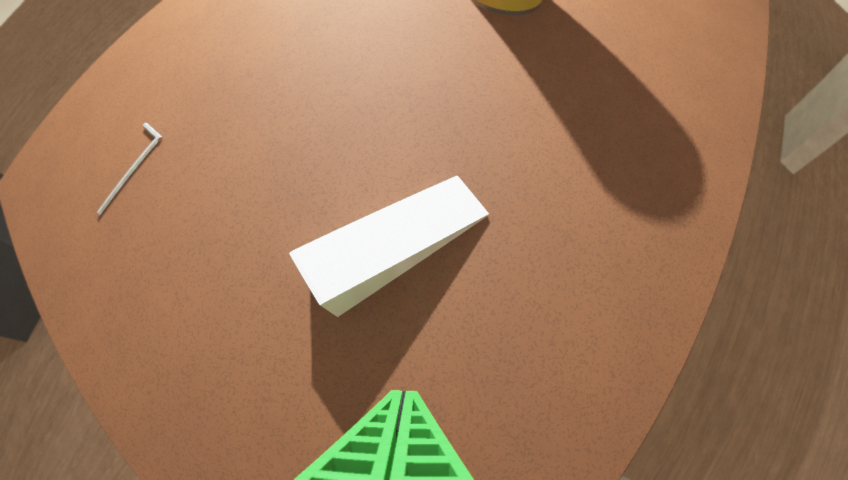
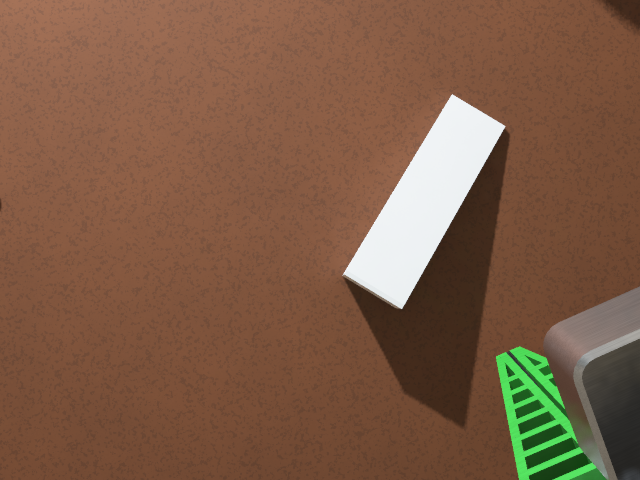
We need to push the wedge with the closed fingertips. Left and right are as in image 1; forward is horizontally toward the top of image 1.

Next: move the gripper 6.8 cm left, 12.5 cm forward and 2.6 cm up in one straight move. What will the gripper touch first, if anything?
The wedge

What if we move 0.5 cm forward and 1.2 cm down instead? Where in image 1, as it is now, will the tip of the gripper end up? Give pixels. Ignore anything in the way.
(405, 389)

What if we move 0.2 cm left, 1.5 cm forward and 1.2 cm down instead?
(402, 369)

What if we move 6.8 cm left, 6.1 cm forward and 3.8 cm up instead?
(238, 247)

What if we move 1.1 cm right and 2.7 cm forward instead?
(427, 343)

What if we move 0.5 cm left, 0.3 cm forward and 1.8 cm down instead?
(396, 393)
